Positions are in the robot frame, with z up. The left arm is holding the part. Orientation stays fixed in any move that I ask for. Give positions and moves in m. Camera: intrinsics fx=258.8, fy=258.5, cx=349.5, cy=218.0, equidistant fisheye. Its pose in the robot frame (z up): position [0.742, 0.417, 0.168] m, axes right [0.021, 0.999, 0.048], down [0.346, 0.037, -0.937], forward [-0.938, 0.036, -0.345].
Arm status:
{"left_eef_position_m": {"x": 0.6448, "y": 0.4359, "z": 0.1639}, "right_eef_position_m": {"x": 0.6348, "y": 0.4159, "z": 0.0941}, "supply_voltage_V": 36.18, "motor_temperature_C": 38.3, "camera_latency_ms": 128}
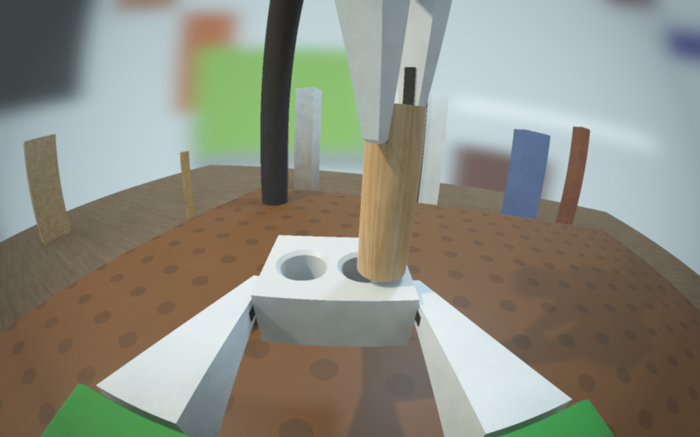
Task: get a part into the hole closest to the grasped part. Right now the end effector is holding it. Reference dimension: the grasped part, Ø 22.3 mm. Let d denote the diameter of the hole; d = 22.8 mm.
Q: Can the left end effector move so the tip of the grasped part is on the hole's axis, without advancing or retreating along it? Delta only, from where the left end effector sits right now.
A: {"x": -0.0059, "y": -0.0066, "z": 0.0003}
